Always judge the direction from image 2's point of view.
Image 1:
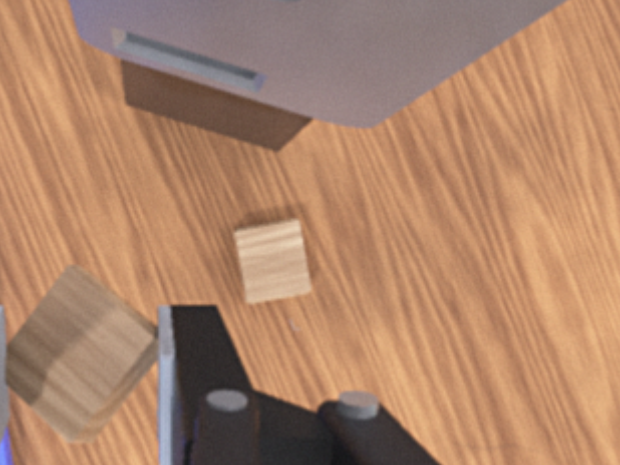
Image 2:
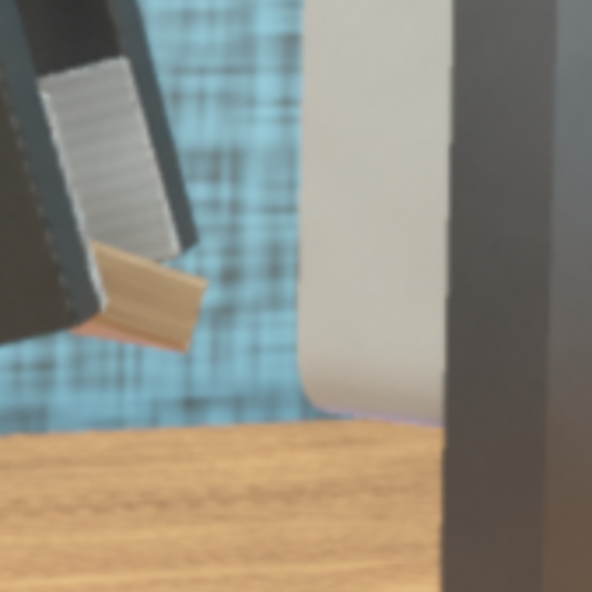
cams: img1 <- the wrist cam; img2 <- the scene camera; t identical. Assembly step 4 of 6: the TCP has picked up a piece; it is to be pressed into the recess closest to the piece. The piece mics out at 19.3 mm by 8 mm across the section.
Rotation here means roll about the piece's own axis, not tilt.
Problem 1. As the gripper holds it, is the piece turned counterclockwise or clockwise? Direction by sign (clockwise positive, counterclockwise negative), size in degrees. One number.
26

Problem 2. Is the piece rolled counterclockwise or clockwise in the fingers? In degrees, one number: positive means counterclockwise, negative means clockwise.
-26
